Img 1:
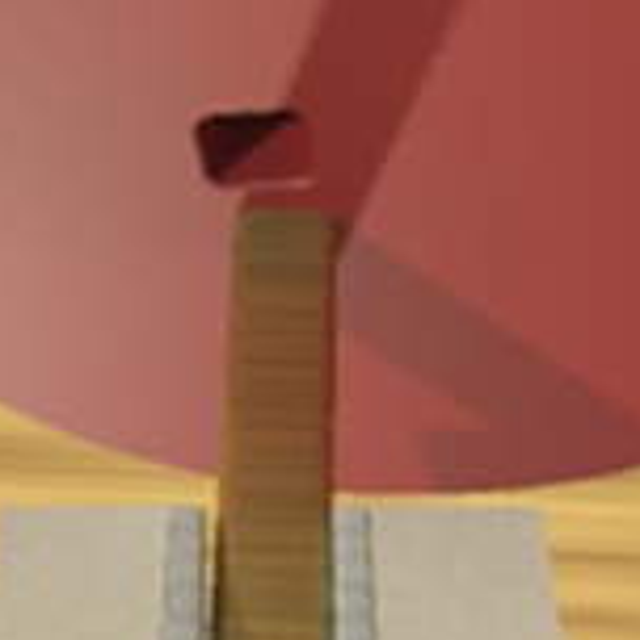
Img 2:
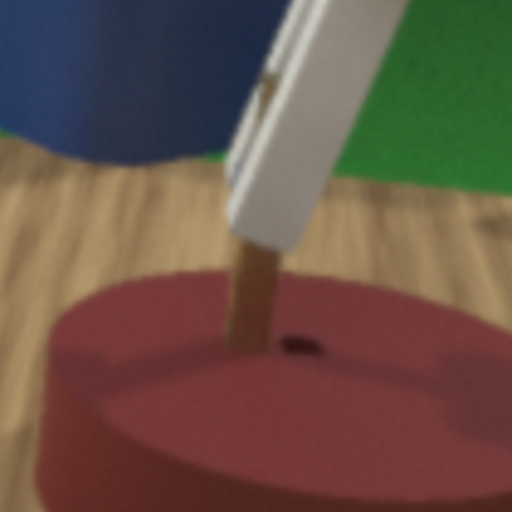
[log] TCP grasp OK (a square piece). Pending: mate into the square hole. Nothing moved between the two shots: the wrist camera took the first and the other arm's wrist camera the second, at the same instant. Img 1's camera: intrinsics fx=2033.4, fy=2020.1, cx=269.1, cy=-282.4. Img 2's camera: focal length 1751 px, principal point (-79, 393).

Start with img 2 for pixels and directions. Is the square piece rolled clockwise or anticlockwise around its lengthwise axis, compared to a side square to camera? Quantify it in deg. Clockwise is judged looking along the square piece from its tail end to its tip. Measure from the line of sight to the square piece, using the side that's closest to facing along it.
Unclear from this view: probably between 20 degrees clockwise and 32 degrees anticlockwise. A closer look or another angle would help.
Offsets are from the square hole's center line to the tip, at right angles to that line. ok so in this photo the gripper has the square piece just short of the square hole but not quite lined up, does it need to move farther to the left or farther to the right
farther to the right
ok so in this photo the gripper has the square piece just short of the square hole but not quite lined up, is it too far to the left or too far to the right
too far to the left
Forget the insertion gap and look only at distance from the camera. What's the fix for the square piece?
Move it away from the camera.
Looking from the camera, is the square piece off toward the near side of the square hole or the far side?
Near side
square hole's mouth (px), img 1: (256, 150)
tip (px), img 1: (285, 243)
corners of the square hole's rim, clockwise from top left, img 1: (193, 118), (304, 111), (318, 182), (210, 189)
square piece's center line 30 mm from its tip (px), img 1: (272, 598)
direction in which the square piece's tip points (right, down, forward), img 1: [0.04, -0.62, 0.78]
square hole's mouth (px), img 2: (303, 345)
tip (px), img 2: (245, 342)
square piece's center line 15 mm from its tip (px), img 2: (256, 268)
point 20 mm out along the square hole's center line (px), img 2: (320, 246)
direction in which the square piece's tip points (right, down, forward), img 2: [-0.06, 0.90, 0.43]
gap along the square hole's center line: 0.2 mm
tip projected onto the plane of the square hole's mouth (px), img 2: (245, 343)
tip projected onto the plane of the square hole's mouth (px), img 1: (285, 241)
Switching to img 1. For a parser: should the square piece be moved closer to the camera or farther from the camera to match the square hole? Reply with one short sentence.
It should be moved closer to the camera.
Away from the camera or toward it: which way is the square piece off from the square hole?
away
